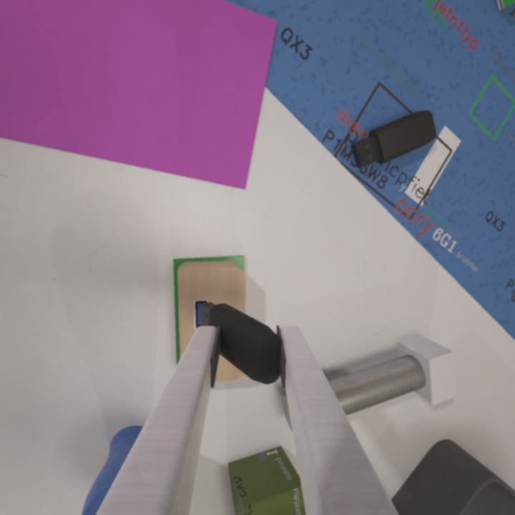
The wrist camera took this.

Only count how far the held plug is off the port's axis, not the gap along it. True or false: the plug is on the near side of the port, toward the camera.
True
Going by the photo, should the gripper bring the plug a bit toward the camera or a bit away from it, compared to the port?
A bit away from the camera, 4 mm.
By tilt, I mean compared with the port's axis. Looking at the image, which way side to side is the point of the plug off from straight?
Left
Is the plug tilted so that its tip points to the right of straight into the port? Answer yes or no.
no
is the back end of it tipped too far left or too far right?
right
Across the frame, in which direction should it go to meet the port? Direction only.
left
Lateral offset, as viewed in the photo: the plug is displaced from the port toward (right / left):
Right
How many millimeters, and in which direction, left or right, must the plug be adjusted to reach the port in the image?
1 mm, left
